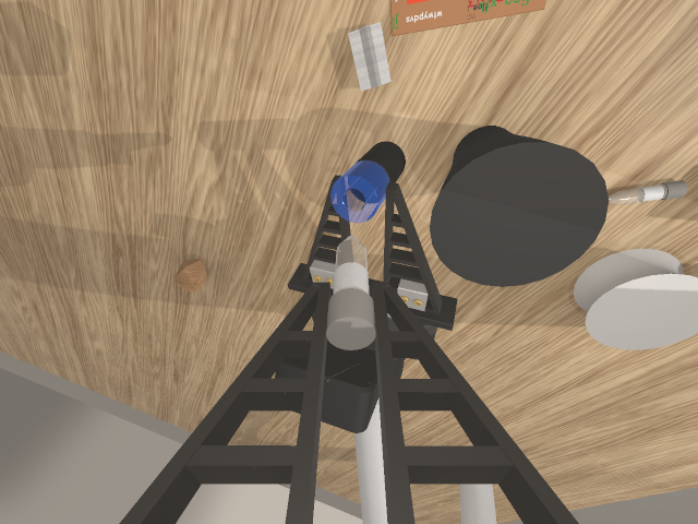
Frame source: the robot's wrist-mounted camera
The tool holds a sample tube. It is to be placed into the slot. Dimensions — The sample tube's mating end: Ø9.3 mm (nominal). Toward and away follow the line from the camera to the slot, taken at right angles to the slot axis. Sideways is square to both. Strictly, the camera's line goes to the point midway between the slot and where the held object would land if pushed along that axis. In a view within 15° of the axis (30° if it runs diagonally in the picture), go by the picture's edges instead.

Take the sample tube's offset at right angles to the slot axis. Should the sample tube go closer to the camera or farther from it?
Farther
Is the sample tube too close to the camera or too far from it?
Too close
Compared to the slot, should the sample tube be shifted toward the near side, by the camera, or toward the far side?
Toward the far side, 5.9 mm.
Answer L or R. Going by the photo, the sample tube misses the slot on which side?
R
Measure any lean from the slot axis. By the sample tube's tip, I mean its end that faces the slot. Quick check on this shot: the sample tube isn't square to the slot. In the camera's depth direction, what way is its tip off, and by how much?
Away from the camera, 12°
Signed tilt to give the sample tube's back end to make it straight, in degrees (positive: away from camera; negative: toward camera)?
+12°
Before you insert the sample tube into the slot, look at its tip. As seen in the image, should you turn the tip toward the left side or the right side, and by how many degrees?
The right side, 17 degrees
